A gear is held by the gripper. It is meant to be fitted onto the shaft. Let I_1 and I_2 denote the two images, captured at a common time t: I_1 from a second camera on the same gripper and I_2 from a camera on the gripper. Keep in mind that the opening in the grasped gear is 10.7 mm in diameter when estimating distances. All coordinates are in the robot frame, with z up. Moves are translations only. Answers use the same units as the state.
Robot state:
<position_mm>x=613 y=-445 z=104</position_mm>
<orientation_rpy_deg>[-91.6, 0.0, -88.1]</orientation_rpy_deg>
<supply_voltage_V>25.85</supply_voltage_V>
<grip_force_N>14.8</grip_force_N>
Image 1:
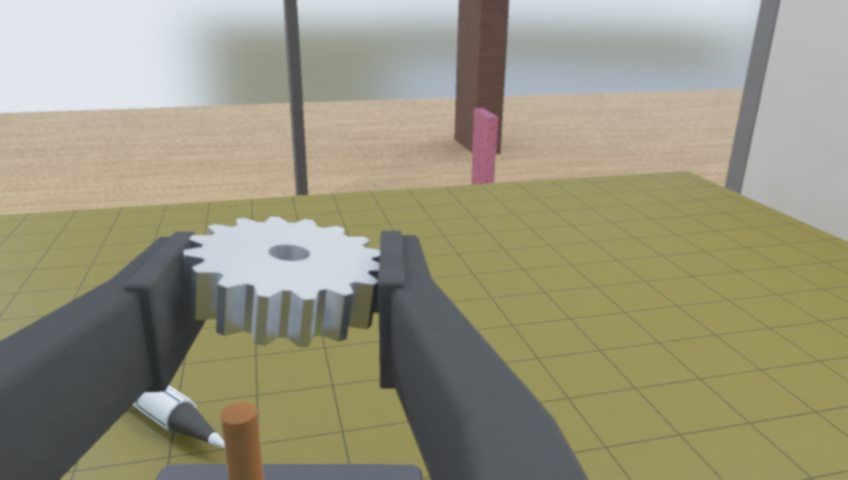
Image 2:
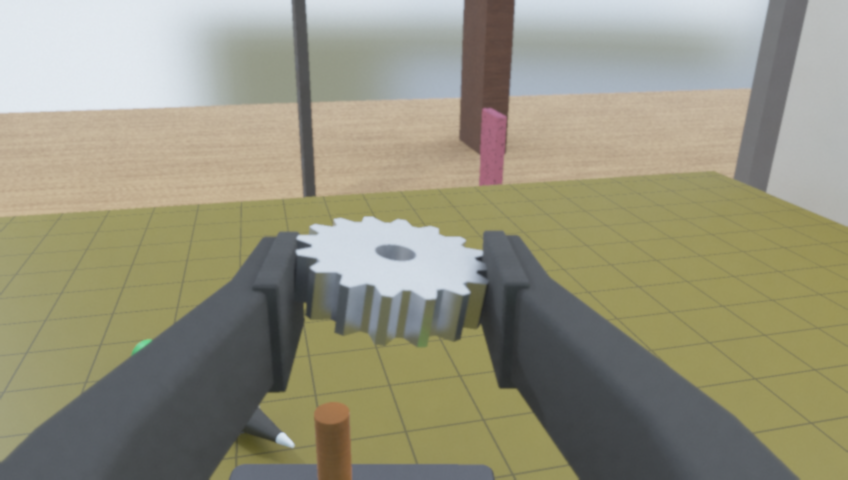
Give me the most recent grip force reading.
14.8 N
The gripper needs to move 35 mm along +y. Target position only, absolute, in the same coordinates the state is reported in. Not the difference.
x=613 y=-410 z=104
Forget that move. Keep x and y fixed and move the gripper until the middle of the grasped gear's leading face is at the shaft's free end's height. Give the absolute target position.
x=613 y=-445 z=64
